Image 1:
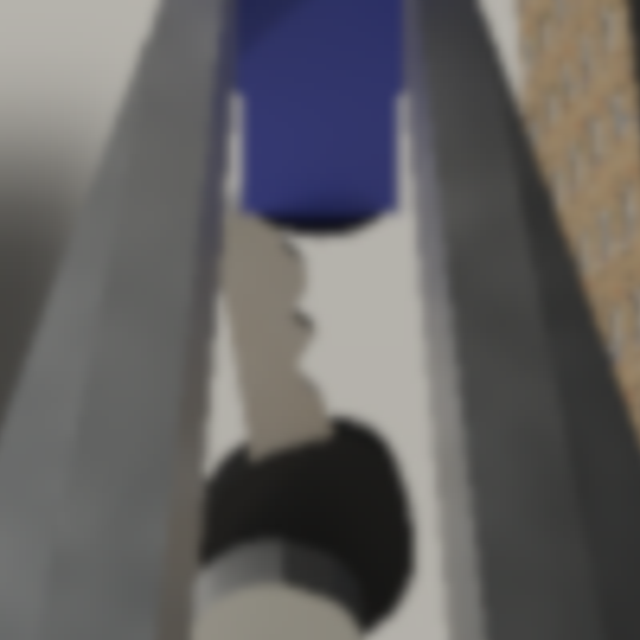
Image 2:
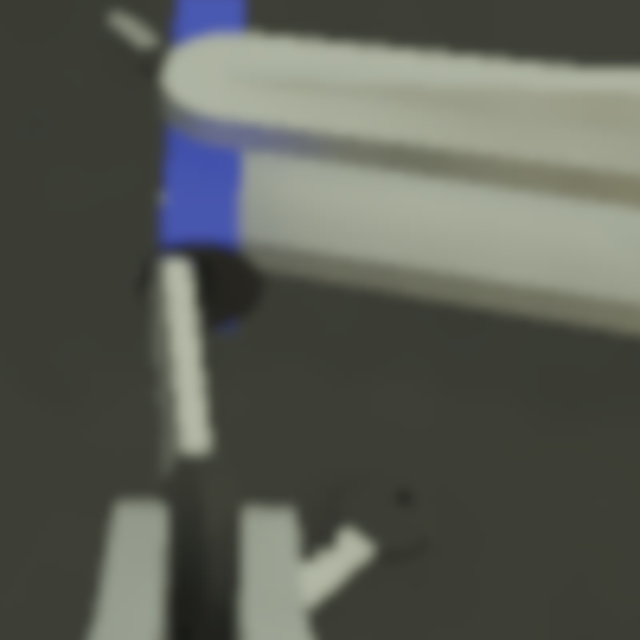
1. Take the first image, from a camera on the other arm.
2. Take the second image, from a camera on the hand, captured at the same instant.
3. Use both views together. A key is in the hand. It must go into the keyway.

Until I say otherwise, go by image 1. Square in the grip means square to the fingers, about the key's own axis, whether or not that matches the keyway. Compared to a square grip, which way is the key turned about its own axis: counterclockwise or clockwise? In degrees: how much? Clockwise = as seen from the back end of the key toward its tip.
Clockwise, 13 degrees

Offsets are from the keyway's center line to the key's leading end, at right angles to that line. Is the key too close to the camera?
No.

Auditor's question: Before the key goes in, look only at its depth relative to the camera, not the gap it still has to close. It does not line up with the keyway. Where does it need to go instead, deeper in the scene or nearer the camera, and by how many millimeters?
Nearer the camera, 3.9 mm

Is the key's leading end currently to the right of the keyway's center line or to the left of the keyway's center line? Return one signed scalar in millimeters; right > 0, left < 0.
-6.5

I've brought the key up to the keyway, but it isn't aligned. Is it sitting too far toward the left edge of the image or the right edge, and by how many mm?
The left edge, 6.5 mm

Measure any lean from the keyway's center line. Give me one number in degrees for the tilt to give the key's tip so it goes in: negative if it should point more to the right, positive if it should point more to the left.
-9°

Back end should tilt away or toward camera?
away

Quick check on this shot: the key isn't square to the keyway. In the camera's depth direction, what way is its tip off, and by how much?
Away from the camera, 7°

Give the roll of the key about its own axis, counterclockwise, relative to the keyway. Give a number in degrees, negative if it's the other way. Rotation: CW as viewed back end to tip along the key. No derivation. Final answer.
-12

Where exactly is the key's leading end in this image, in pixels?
(249, 190)

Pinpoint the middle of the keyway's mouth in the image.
(320, 184)

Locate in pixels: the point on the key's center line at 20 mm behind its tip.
(282, 392)

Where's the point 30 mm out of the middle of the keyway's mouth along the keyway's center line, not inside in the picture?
(320, 467)

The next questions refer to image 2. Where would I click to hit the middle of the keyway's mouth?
(200, 285)

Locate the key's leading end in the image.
(166, 263)

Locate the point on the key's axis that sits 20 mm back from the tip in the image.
(182, 430)

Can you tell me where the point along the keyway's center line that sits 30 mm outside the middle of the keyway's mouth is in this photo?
(192, 515)

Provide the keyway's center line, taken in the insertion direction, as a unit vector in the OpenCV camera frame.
[0.03, -0.66, 0.75]

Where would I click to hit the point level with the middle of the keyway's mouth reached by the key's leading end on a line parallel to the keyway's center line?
(167, 241)

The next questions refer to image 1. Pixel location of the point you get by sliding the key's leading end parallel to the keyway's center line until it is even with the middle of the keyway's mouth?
(248, 159)

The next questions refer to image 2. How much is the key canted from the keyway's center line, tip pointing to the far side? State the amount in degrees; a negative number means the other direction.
-9

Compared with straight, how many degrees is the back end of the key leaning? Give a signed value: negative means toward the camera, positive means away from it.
+9°
